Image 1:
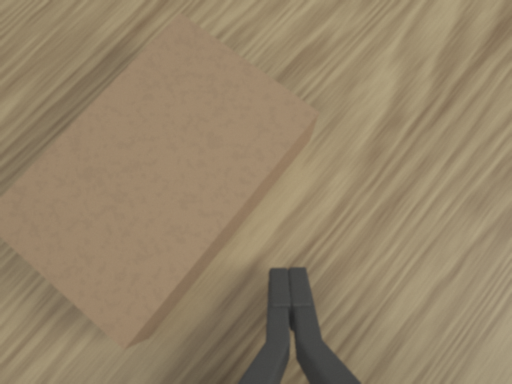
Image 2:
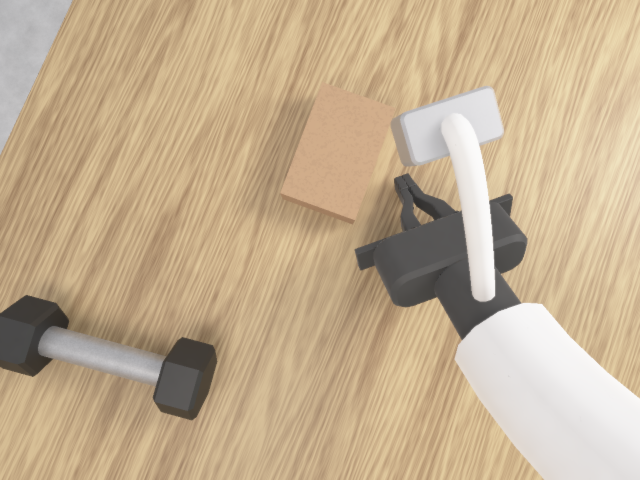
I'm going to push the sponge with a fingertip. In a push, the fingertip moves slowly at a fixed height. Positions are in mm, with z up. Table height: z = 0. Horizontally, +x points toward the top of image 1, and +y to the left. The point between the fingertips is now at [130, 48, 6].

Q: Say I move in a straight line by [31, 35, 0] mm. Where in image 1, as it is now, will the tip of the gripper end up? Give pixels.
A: [195, 199]

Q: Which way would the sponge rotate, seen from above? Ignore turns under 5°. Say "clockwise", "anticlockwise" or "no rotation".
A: no rotation

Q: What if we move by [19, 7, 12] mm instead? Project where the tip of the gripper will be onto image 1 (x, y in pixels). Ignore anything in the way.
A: [267, 225]
